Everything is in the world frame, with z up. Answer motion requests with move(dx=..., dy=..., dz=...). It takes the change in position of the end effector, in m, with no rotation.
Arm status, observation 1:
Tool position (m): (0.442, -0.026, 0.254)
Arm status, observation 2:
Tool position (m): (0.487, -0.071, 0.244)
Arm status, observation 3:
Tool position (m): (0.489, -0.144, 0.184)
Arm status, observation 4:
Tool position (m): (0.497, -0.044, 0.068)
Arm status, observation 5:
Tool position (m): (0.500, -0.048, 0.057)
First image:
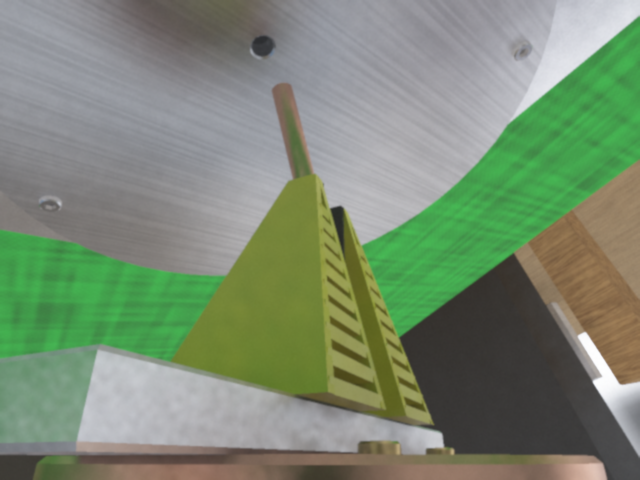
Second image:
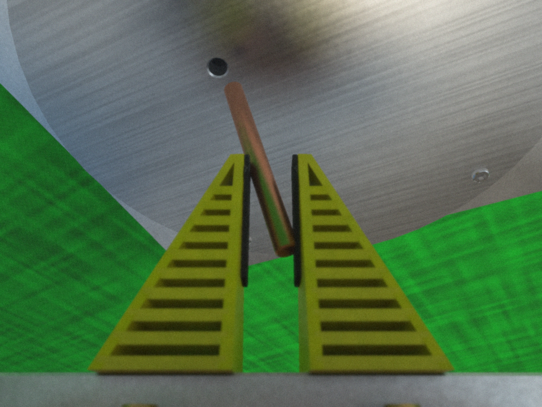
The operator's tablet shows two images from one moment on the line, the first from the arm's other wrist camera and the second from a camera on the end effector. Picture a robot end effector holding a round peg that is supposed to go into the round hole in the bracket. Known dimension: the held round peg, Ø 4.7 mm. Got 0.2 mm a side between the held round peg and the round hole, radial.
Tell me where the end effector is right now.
(0.500, -0.048, 0.057)
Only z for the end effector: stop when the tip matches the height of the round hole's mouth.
move(dx=0.000, dy=0.000, dz=-0.010)
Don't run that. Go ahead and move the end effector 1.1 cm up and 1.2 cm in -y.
move(dx=0.000, dy=-0.012, dz=0.011)
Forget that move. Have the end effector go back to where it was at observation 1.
move(dx=-0.058, dy=0.022, dz=0.197)
